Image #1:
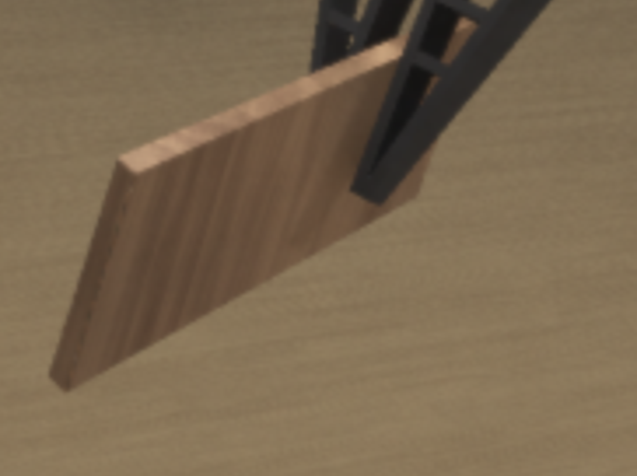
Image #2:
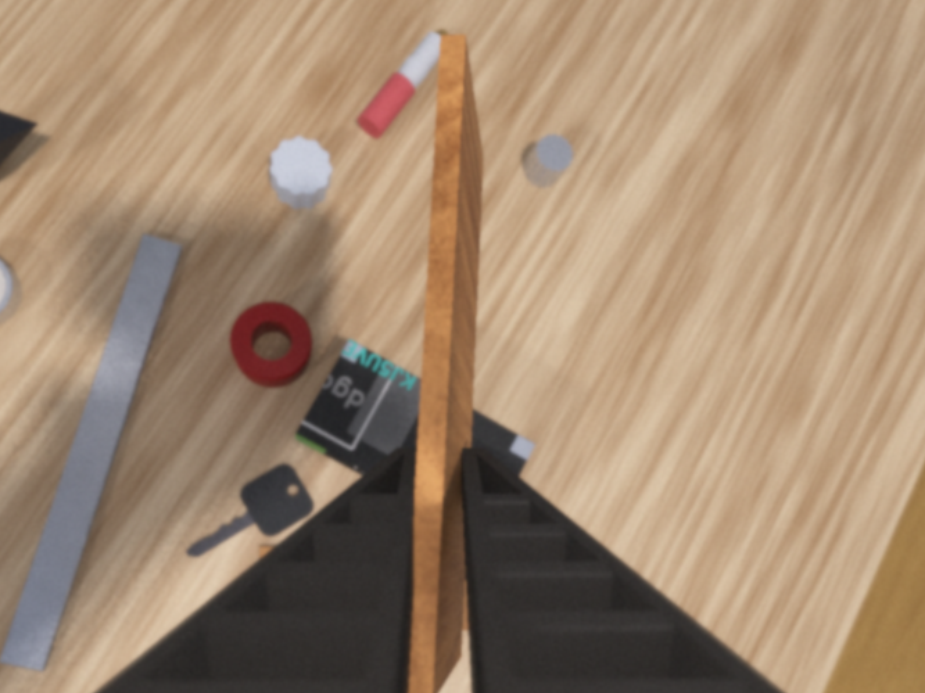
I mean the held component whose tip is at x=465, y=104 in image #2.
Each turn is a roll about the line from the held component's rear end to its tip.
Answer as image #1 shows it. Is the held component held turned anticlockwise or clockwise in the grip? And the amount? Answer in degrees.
7.4° clockwise

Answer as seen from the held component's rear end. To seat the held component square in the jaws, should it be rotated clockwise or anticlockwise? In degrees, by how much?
7.4° clockwise

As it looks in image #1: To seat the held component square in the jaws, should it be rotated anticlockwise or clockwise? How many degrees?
7.4° anticlockwise
